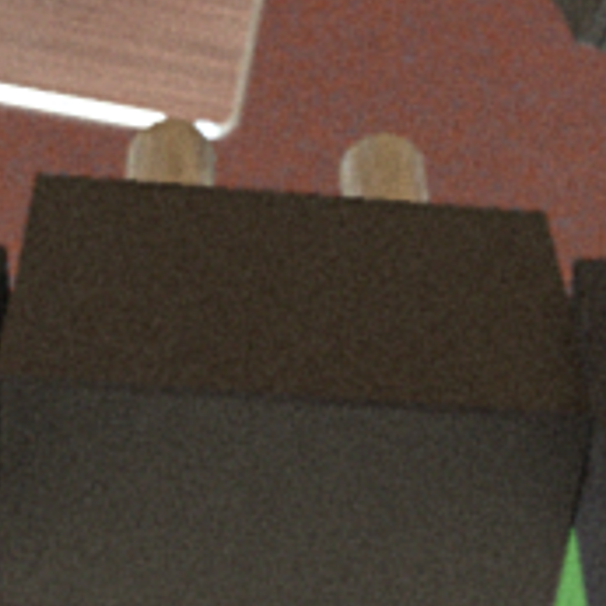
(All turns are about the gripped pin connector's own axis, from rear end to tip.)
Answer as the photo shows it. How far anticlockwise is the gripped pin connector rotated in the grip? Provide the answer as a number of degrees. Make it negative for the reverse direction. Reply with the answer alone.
-5.0

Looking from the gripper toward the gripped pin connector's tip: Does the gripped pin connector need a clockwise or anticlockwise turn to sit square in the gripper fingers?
anticlockwise
